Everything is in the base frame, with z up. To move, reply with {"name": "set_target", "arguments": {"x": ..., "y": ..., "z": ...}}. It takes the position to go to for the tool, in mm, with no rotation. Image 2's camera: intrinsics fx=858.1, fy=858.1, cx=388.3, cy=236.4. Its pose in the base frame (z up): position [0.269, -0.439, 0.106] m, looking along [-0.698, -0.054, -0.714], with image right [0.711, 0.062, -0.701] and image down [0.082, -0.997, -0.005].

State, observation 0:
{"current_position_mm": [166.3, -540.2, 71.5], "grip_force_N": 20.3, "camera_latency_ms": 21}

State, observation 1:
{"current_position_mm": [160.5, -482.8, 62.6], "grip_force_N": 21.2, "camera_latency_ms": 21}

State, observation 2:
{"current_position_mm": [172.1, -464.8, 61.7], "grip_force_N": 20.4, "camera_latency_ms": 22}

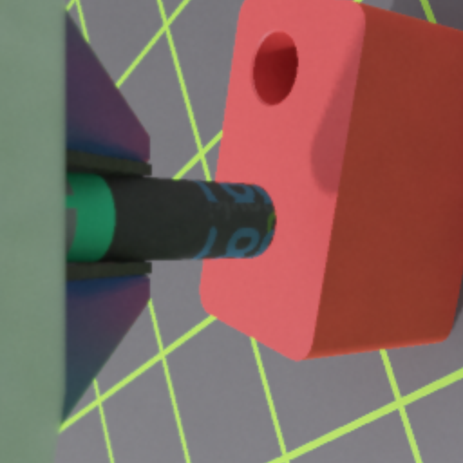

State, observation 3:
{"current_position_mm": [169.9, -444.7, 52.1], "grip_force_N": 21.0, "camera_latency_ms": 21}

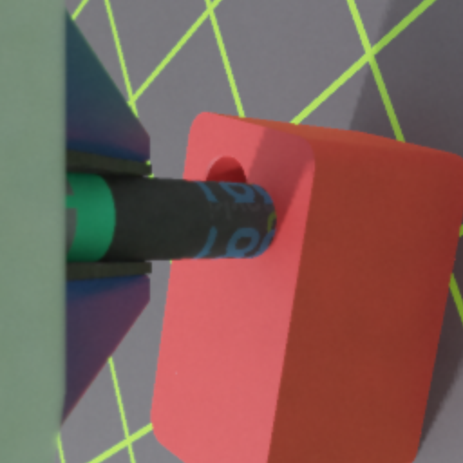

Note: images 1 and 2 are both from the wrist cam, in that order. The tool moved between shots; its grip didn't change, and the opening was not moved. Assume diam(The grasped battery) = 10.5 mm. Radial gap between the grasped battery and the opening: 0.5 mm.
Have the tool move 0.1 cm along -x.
{"name": "set_target", "arguments": {"x": 168.9, "y": -444.7, "z": 52.1}}

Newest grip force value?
21.0 N

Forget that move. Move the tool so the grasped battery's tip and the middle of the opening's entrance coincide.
{"name": "set_target", "arguments": {"x": 161.5, "y": -441.4, "z": 51.6}}

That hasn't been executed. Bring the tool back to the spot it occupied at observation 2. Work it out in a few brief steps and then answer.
Now at [169.9, -444.7, 52.1]
Move by [2.2, -20.1, 9.6]
x: 169.9 + 2.2 = 172.1
y: -444.7 - 20.1 = -464.8
z: 52.1 + 9.6 = 61.7
Answer: {"name": "set_target", "arguments": {"x": 172.1, "y": -464.8, "z": 61.7}}
